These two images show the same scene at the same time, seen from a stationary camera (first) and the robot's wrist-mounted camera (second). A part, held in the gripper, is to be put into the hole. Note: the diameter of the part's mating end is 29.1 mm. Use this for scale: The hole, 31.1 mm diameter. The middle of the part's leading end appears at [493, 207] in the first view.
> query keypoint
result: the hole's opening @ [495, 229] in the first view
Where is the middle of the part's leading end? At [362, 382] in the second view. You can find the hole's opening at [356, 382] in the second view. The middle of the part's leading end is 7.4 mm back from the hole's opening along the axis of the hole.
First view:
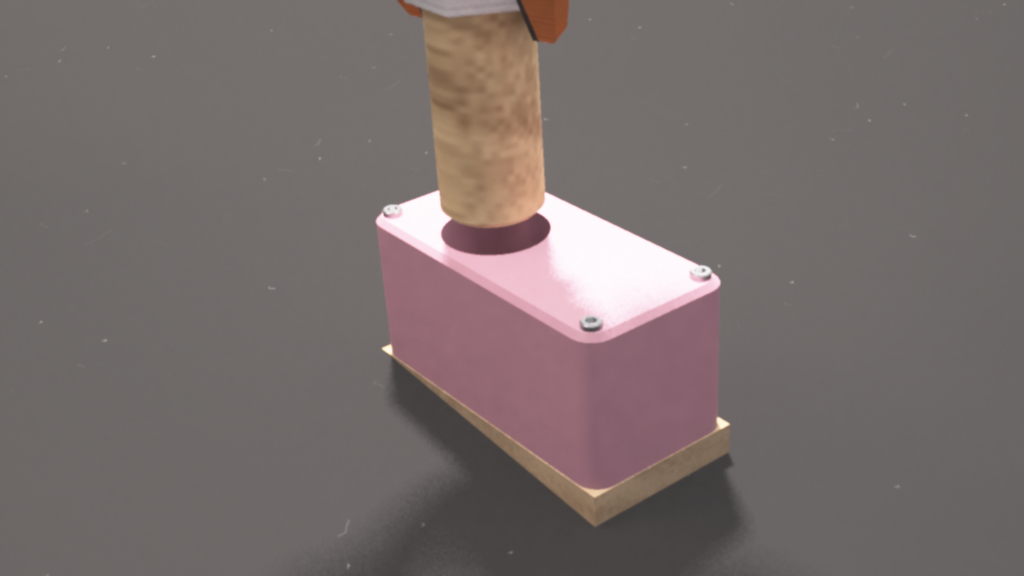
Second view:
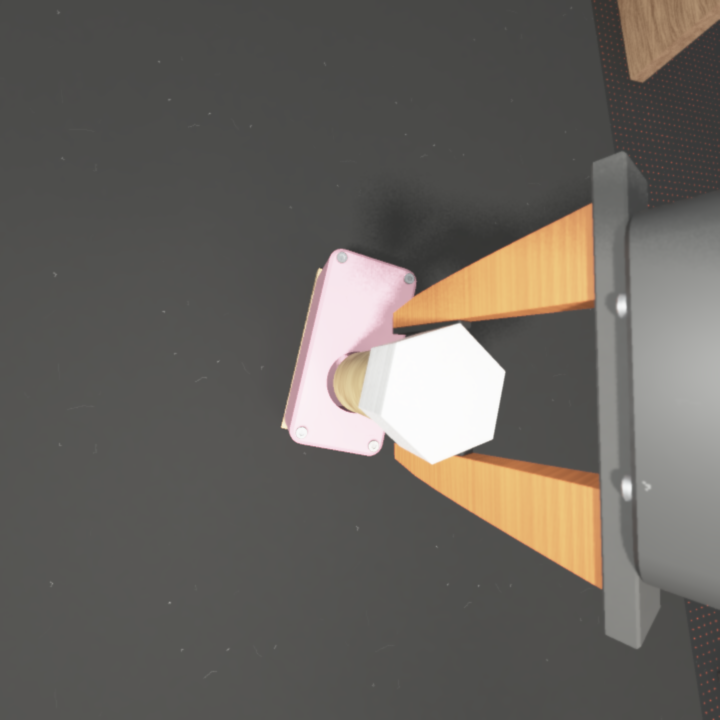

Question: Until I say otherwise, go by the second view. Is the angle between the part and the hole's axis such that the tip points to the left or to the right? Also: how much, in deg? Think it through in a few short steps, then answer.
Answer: Tip at [362, 382]
50 mm back along its center line: [400, 386]
If it were straight, that would be at [400, 386]
The difference has a component of 0.1 px to the right
At about 2.67 px/mm, that's 0.1 / 2.67 = 0.0 mm
Its rear end leans asin(0.0 / 50) = 0° that way
So: 0°
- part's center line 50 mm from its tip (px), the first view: [480, 32]
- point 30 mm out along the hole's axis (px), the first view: [488, 130]
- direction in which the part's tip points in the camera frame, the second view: [-0.26, 0.03, 0.96]
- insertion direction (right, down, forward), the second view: [-0.26, 0.03, 0.96]
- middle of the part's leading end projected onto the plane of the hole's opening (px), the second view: [358, 381]
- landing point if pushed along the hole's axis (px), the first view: [494, 231]
